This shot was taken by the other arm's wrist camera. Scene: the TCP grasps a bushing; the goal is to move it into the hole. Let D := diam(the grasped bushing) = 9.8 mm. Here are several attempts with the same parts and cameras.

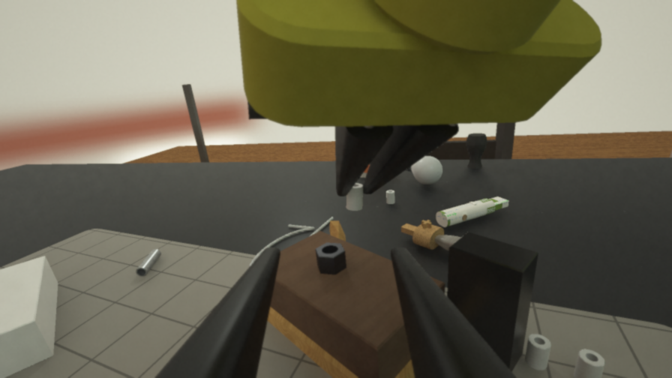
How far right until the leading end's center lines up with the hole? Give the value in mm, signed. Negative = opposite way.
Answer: -17.1
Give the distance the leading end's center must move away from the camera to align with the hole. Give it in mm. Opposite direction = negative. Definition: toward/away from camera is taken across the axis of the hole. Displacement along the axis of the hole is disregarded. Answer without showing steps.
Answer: -8.4
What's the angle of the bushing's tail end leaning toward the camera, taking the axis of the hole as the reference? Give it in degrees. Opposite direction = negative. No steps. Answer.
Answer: -1
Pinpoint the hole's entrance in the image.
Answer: (329, 249)
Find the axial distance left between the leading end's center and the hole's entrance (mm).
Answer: 22.5

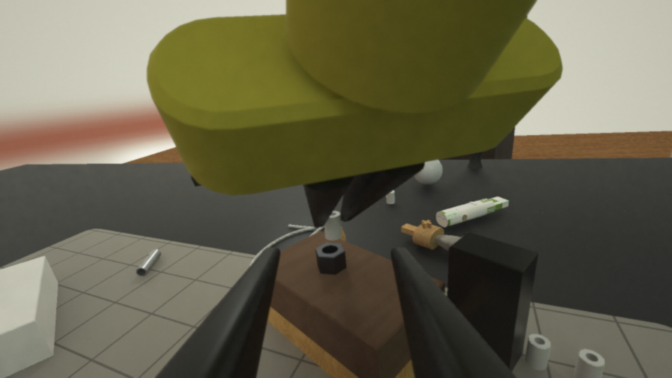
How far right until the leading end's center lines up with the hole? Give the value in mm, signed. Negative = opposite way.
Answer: -3.0
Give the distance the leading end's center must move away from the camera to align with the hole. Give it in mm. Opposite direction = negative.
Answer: 3.4
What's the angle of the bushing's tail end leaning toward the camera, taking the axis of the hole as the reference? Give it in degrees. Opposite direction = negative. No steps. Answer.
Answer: -1
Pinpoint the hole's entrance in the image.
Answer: (329, 249)
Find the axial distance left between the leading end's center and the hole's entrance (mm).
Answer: 10.5

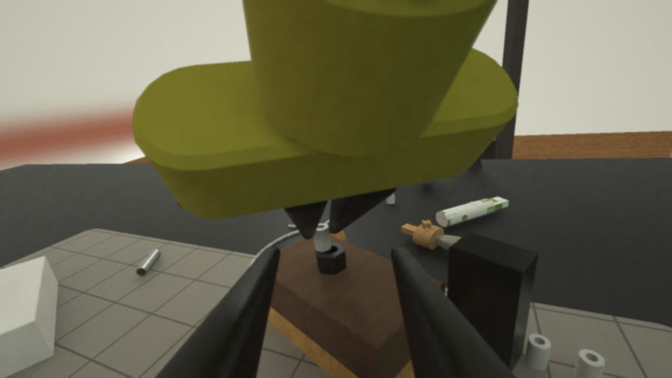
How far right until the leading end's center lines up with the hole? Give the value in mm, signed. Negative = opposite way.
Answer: 4.0
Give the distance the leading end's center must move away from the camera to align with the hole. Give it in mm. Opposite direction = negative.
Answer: -3.3
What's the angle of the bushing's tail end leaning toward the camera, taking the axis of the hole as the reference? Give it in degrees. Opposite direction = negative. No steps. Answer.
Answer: 0
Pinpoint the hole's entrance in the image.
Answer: (329, 249)
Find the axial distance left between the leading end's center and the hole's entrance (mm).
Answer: 0.2

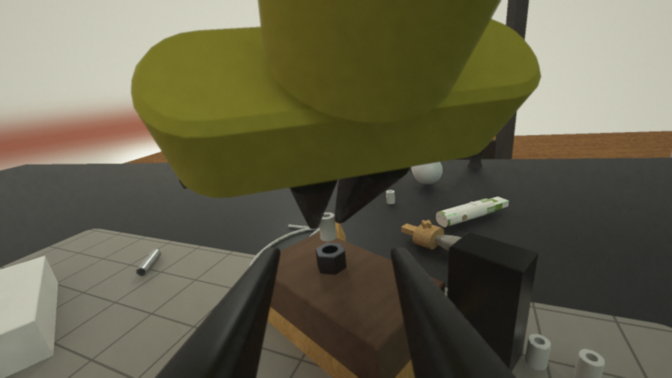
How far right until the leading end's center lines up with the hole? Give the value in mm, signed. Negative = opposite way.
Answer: 0.0
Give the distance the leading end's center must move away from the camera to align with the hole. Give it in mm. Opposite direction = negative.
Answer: 0.0
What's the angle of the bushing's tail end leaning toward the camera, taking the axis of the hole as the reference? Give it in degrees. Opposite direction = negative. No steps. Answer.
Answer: 0
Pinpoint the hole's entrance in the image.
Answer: (329, 249)
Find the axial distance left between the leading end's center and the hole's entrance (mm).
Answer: 8.4

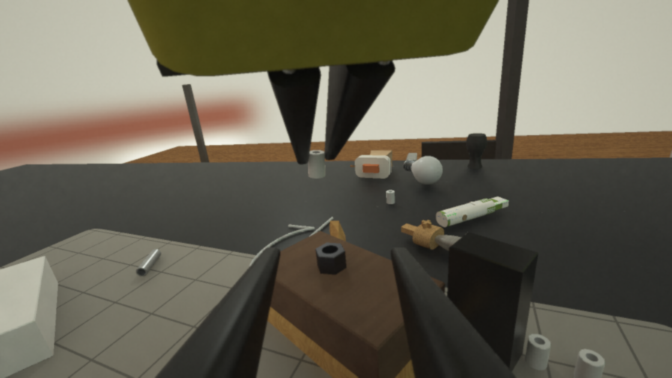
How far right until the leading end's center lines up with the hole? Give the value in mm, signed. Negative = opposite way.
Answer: 2.9
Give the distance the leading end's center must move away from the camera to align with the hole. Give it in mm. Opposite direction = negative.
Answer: -10.9
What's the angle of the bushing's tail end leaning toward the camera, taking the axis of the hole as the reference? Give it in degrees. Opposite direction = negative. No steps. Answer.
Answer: 2
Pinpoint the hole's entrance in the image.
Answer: (329, 249)
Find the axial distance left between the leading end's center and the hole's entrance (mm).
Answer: 44.2

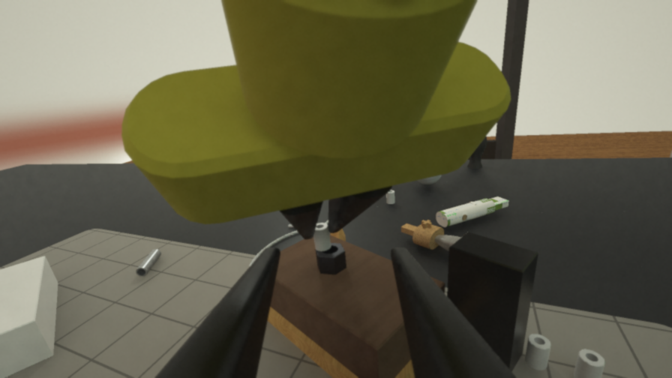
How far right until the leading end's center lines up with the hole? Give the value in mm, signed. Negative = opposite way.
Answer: 3.9
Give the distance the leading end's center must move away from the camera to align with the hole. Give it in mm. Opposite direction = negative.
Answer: -3.7
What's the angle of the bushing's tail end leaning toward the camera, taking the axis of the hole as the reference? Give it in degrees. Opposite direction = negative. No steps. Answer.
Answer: 0
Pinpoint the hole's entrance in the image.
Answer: (329, 249)
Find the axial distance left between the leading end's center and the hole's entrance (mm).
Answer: 0.3

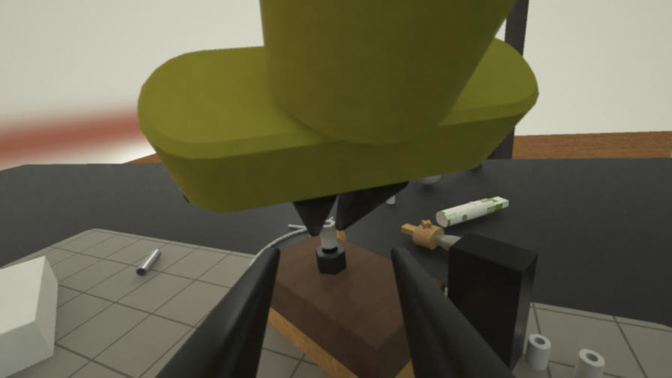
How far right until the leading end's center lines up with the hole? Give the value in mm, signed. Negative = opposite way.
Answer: 0.0
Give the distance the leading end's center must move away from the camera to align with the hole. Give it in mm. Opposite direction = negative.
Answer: 0.0
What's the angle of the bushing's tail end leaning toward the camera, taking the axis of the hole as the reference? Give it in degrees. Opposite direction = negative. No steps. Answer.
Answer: 0
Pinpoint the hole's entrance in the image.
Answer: (329, 249)
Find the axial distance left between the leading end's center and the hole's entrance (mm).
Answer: 3.5

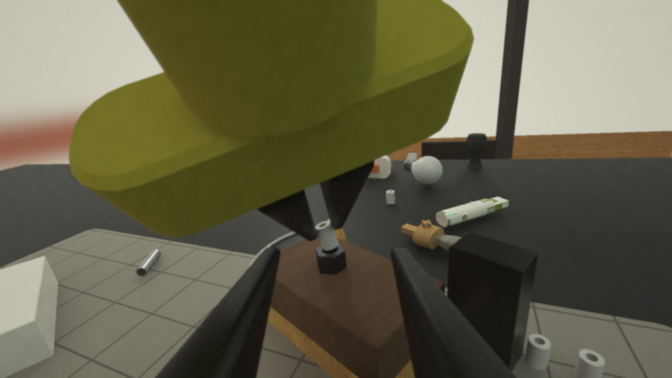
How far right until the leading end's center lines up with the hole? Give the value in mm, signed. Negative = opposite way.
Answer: -0.7
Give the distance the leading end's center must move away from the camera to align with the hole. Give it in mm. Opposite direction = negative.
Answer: 2.8
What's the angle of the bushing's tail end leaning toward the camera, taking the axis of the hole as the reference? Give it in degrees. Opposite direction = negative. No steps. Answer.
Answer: -2
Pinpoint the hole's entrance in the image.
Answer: (329, 249)
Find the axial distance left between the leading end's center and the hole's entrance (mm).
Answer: 4.3
